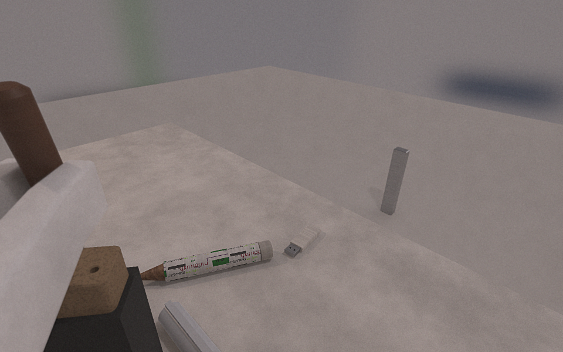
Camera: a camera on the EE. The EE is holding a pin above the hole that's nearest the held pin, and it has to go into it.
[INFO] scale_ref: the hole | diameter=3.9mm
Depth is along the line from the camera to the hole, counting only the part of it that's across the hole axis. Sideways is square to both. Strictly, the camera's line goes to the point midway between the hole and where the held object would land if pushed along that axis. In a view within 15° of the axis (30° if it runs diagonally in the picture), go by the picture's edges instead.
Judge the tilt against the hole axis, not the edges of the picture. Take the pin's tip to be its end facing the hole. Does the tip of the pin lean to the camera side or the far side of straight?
It leans to the far side, by 8°.

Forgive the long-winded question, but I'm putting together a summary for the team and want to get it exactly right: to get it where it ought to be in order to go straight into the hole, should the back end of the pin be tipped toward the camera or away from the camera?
Away

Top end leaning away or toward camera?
toward

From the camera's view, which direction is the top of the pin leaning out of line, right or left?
Left

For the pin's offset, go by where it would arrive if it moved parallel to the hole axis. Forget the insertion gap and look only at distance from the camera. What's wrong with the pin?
Too close to the camera.

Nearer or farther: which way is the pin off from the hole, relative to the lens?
Nearer

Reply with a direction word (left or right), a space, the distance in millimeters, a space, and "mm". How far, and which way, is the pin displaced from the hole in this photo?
left 1 mm

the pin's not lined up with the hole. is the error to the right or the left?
to the left

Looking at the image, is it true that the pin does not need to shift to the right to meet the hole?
No
